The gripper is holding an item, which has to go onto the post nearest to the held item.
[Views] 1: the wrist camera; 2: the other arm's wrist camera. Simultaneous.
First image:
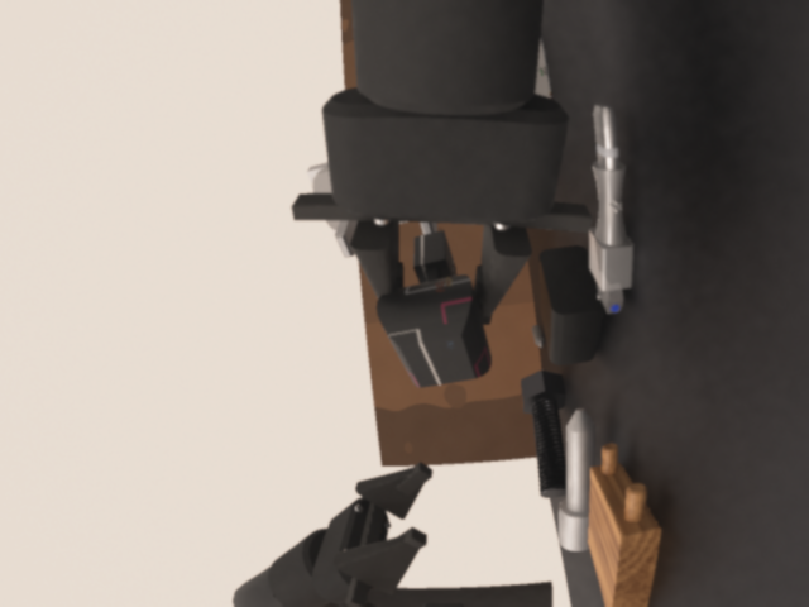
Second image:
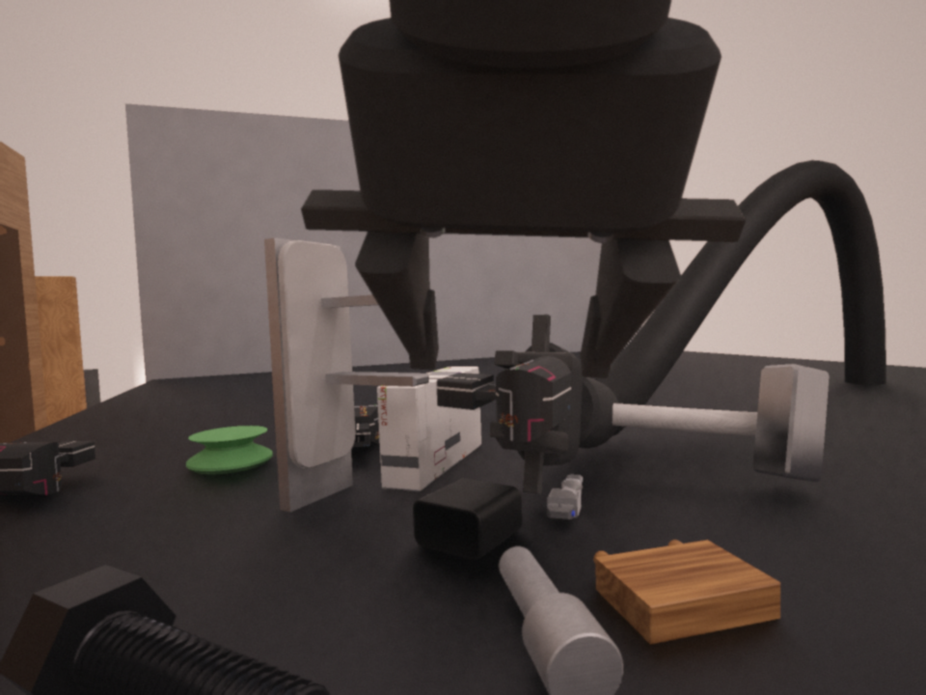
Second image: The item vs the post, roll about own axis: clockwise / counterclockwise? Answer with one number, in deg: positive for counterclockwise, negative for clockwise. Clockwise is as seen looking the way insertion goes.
3
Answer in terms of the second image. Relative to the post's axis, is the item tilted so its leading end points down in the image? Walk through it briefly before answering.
Leading end at (448, 388)
50 mm back along its center line: (543, 397)
If it were straight, that would be at (543, 392)
The difference has a component of 5.0 px down in the image
At about 2.25 px/mm, that's 5.0 / 2.25 = 2.2 mm
Its tail end leans asin(2.2 / 50) = 3° that way, so its leading end points up in the image
=> no
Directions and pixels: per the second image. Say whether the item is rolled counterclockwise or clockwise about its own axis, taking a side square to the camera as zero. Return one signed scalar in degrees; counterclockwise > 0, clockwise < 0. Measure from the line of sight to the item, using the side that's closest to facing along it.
14
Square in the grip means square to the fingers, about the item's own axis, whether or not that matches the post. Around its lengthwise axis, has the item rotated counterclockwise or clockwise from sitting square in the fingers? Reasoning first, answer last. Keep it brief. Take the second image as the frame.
Across its leading end, its midline runs from (448, 375) to (448, 401)
Square in the fingers, that would run from (450, 375) to (446, 402)
So it's rolled about 17° counterclockwise
=> counterclockwise
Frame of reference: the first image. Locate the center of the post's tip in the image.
(427, 232)
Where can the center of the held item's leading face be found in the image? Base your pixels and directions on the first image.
(435, 253)
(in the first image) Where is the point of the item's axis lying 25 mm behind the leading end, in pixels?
(437, 293)
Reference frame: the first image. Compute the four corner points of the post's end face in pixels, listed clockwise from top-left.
(422, 222), (427, 221), (433, 242), (428, 242)
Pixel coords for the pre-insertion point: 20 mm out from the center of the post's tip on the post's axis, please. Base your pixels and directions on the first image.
(426, 259)
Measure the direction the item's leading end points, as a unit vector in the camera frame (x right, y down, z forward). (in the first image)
[0.04, -0.70, 0.71]
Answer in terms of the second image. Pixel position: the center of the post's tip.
(423, 380)
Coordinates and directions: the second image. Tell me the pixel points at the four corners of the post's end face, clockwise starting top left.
(416, 378), (429, 376), (429, 381), (416, 384)
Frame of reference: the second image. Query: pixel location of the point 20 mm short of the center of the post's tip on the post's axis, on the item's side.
(456, 381)
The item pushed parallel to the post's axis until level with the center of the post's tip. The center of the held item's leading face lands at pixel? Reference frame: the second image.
(422, 387)
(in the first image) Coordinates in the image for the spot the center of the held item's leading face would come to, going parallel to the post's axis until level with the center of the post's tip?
(436, 233)
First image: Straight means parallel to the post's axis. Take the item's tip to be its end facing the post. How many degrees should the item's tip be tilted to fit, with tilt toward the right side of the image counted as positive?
3°
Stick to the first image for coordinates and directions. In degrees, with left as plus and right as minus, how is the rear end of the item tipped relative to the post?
-3°
